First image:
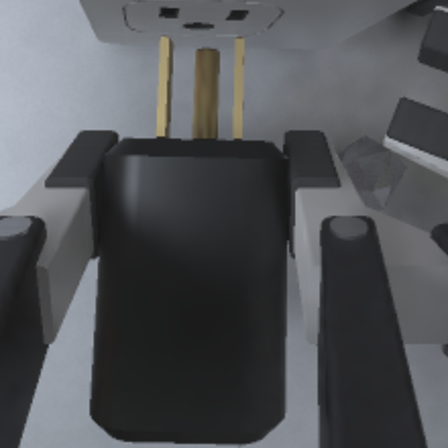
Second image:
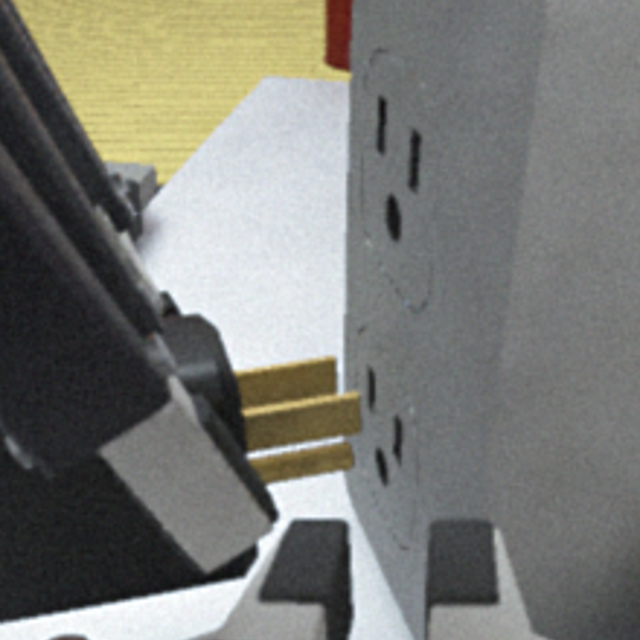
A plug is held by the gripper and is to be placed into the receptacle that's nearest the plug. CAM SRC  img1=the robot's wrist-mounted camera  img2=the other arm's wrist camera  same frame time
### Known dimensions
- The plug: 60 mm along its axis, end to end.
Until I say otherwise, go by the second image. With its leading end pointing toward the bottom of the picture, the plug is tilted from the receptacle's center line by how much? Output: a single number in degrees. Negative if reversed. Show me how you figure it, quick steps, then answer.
Leading end at (349, 422)
50 mm back along its center line: (23, 479)
If it were straight, that would be at (23, 484)
The difference has a component of 4.9 px toward the top of the picture
At about 6.93 px/mm, that's 4.9 / 6.93 = 0.7 mm
Its back end leans asin(0.7 / 50) = 1° that way, so its leading end points toward the bottom of the picture
So: +1
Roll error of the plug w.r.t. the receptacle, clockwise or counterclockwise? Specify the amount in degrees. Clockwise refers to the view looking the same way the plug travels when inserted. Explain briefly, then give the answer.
Across its leading end, its midline runs from (347, 374) to (351, 467)
Matched to the receptacle, that would run from (350, 378) to (349, 462)
So it's rolled about 9° counterclockwise
So: counterclockwise, 9 degrees
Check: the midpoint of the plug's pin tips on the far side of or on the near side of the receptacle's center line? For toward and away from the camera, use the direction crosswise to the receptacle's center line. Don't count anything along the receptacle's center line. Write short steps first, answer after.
The second image: leading end at (349, 422), receptacle at (383, 439)
The first image: leading end at (205, 44), receptacle at (201, 20)
Let g be the gap along the axis, d the offset away from the second image's camera, and s the offset downward in the second image
s ≈ -3.6 mm
In the second image it looks 4.5 mm out along the axis: 0.96 g + 0.27 d = 4.5
In the first image it looks 0.9 mm across the axis (right is positive): -0.8 d + 0.6 s = 0.9
Solving: g = 5.8 mm, d = -3.8 mm
So: near side
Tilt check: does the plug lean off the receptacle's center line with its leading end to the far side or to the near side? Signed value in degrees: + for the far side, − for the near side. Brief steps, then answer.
If it were straight, the plug would be seen about 76° from end-on
It's seen about 77° from end-on
Its back end leans 77 - 76 = 1° to the far side, so its leading end points to the near side
So: -1
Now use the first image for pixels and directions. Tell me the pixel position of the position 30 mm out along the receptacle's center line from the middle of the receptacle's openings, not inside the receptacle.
(199, 178)
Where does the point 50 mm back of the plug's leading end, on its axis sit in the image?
(196, 333)
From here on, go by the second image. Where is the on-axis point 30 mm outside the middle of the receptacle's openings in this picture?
(196, 476)
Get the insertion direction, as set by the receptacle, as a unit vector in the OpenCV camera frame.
[0.92, -0.18, 0.35]
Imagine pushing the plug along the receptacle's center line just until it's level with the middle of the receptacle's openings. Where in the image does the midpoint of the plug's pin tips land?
(385, 415)
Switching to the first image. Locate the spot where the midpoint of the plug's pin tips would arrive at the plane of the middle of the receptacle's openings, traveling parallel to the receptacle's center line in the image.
(206, 14)
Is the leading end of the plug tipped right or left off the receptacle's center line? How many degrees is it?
right, 1 degree
